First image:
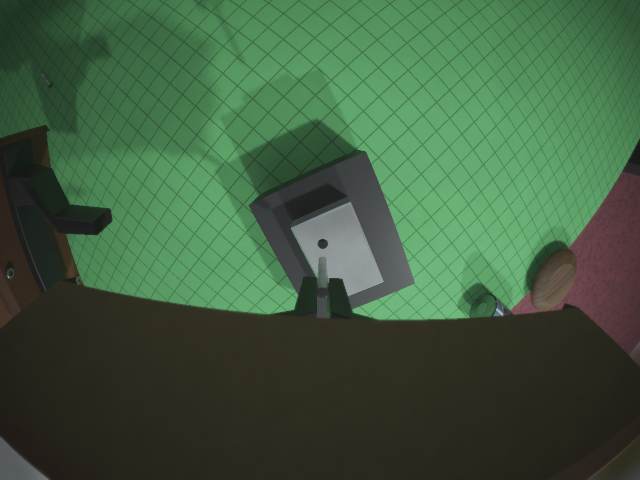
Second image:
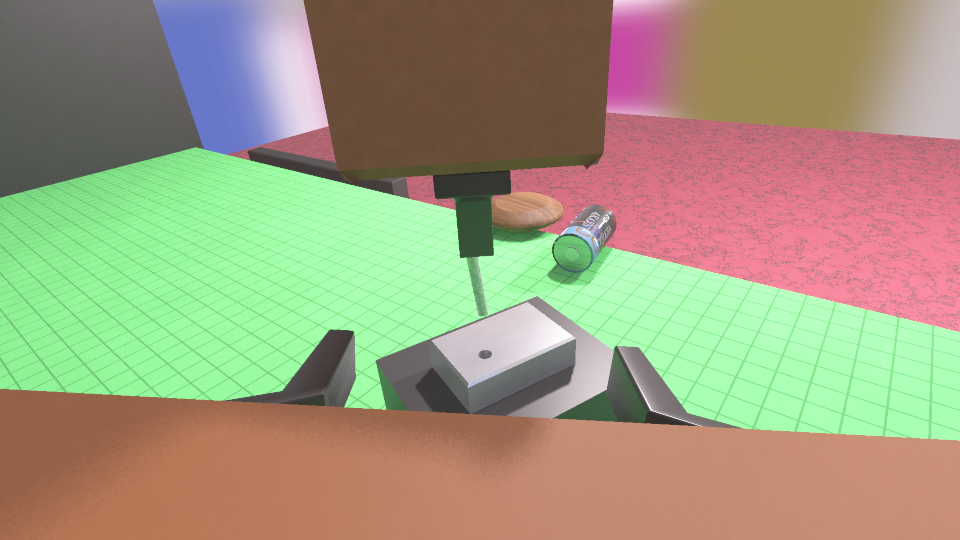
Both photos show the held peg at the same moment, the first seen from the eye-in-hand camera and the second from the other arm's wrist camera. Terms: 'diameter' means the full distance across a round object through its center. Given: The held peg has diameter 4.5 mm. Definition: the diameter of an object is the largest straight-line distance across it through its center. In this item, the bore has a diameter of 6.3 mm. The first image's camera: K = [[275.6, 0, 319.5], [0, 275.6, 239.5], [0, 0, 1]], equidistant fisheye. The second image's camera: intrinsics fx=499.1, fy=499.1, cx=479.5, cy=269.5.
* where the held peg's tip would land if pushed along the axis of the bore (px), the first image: (322, 244)
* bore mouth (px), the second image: (485, 354)
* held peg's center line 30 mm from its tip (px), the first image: (322, 284)
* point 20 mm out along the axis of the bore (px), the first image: (323, 257)
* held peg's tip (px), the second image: (483, 313)
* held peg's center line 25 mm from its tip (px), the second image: (472, 262)
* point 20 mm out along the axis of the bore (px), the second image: (481, 317)
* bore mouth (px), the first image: (322, 243)
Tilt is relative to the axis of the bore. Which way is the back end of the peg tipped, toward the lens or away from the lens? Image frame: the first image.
Toward the lens
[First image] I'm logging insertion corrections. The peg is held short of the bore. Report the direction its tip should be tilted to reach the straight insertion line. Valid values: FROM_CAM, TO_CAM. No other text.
TO_CAM
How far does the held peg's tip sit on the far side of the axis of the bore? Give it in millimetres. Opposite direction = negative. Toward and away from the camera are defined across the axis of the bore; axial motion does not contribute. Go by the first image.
0.6
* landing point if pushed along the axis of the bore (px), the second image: (486, 354)
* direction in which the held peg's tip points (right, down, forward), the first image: [0.01, -0.26, 0.97]
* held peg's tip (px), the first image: (322, 260)
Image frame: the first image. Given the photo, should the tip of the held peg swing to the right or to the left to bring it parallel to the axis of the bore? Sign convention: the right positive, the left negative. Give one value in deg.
-1
